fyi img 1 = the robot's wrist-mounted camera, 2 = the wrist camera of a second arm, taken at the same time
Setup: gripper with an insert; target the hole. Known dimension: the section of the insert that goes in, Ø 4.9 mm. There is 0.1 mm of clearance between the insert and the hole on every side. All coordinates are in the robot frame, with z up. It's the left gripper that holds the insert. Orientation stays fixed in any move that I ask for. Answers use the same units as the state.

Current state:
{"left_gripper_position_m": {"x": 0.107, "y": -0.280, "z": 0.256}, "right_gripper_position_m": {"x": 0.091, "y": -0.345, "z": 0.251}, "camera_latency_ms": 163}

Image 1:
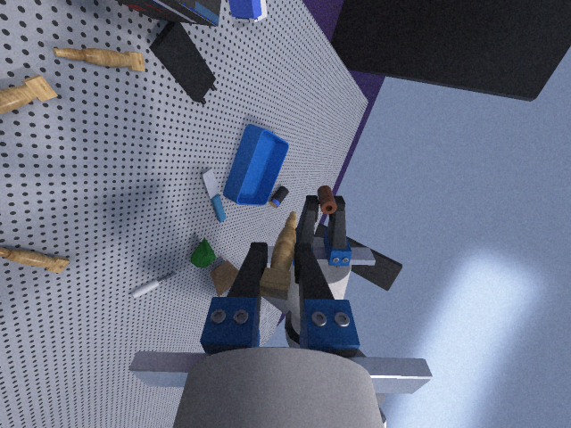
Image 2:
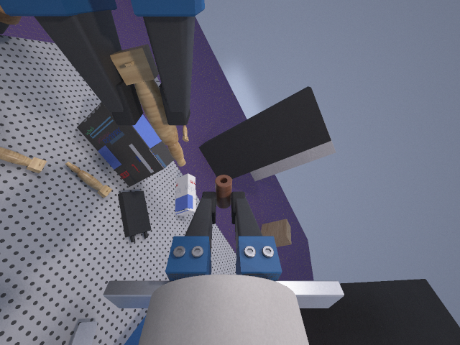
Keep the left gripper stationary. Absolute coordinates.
{"x": 0.107, "y": -0.280, "z": 0.256}
